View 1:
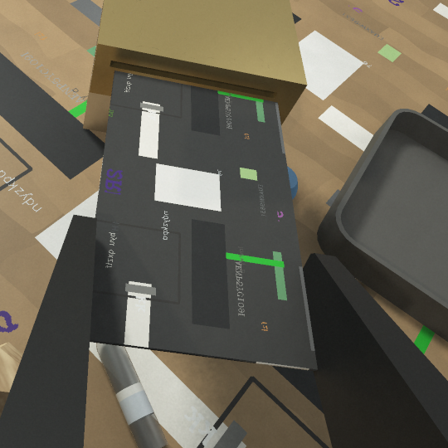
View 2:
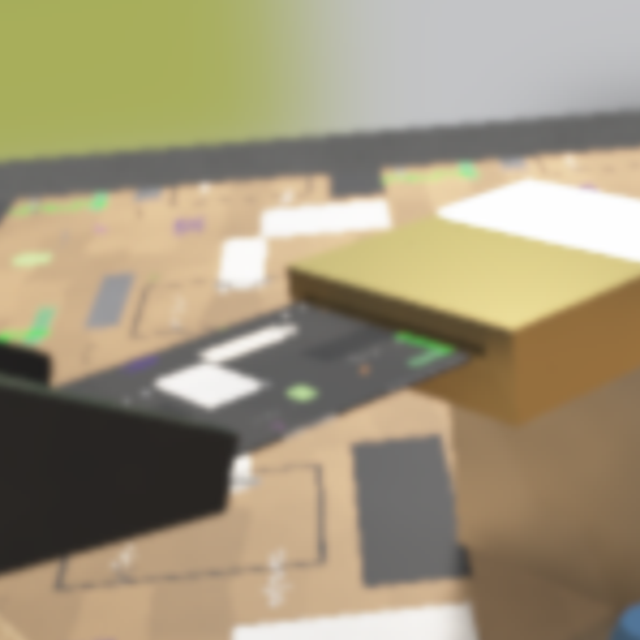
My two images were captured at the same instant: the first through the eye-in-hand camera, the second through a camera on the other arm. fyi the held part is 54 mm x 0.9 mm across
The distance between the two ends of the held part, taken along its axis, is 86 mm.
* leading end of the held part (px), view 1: [197, 87]
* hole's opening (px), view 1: [194, 79]
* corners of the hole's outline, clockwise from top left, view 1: [110, 60], [277, 92], [274, 98], [109, 66]
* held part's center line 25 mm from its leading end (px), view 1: [198, 146]
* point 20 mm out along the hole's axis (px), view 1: [195, 125]
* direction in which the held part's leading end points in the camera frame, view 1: [0.07, -0.81, 0.58]
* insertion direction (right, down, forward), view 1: [0.06, -0.81, 0.58]
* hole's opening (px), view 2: [388, 324]
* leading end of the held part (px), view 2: [379, 329]
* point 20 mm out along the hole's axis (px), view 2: [315, 352]
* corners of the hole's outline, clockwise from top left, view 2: [302, 292], [485, 346], [485, 359], [303, 303]
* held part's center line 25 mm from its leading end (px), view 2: [284, 365]
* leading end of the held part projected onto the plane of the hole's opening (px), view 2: [391, 324]
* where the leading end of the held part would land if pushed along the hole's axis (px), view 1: [197, 80]

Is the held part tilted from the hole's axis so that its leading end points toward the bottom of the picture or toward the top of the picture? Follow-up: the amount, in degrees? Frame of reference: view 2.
0°
